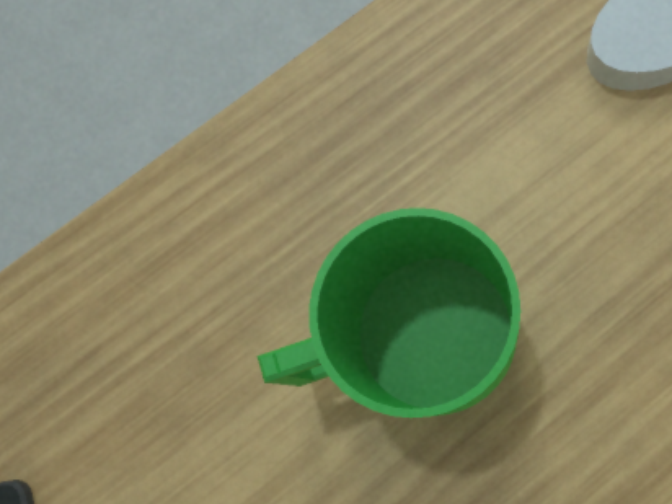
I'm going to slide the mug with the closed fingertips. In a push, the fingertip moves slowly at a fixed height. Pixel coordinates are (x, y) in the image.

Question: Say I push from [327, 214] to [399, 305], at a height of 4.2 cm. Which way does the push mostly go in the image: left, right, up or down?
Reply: down

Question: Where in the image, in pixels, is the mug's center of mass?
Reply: [417, 328]

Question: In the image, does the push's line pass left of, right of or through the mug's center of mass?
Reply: Through it

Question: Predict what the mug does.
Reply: It slides along with almost no turn.
